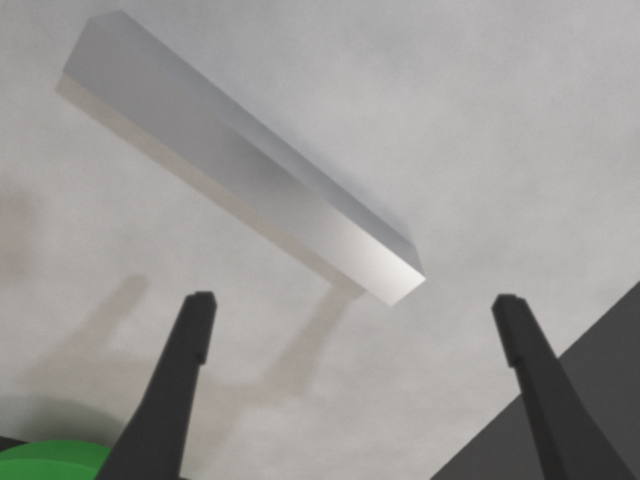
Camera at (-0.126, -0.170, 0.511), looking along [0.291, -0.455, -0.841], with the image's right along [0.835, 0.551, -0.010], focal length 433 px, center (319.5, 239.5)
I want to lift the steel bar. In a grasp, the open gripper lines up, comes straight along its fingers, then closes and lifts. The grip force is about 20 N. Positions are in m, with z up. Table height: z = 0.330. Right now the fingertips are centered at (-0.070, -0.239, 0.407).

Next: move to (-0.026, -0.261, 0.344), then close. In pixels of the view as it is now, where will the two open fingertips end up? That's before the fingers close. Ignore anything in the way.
(303, 281) and (480, 282)

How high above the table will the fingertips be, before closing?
0.014 m

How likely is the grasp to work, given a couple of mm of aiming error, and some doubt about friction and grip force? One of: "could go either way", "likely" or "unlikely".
unlikely

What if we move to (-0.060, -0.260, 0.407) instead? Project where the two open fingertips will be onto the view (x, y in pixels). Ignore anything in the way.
(212, 350) and (466, 353)

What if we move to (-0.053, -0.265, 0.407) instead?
(225, 366) and (472, 369)
